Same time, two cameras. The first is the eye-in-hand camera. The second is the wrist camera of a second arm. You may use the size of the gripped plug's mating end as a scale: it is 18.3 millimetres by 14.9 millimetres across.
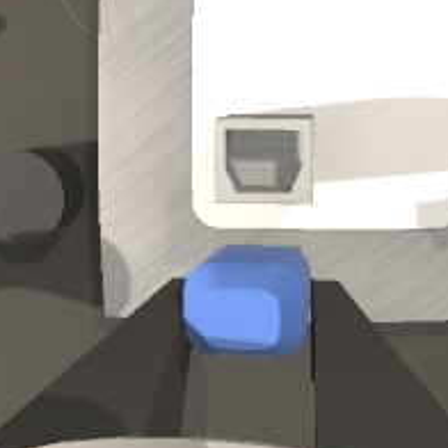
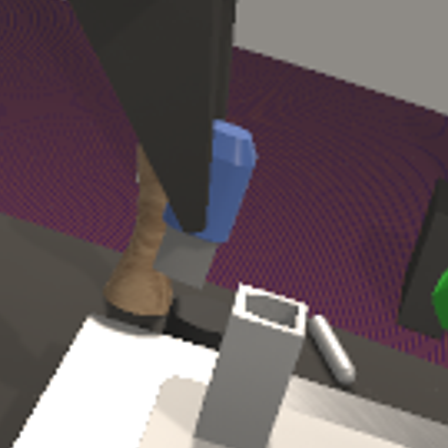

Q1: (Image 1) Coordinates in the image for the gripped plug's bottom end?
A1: [264, 274]
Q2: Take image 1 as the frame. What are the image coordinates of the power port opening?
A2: [263, 161]
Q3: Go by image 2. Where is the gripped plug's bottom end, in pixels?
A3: [180, 271]
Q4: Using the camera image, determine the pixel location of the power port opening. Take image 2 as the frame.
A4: [271, 309]
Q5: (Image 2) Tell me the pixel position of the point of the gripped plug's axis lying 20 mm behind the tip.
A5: [202, 206]
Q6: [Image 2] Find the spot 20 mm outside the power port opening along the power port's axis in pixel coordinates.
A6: [291, 244]
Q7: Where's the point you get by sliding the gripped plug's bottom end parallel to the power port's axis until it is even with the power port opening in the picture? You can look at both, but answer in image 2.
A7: [177, 280]
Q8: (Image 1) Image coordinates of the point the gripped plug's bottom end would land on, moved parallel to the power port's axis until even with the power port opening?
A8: [265, 271]
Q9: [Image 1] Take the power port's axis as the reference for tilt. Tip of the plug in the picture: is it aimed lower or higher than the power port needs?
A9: lower
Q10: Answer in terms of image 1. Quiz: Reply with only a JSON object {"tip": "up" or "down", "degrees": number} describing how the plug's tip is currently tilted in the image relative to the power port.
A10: {"tip": "down", "degrees": 3.8}
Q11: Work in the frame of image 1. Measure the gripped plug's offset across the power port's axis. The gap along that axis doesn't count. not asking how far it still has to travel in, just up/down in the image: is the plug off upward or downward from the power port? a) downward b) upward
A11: a
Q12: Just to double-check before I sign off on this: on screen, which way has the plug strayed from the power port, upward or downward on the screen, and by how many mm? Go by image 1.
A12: Downward, 27.7 mm
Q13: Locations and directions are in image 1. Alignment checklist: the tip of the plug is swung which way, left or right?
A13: right
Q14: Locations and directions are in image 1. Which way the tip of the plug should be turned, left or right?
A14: It should be turned to the left.
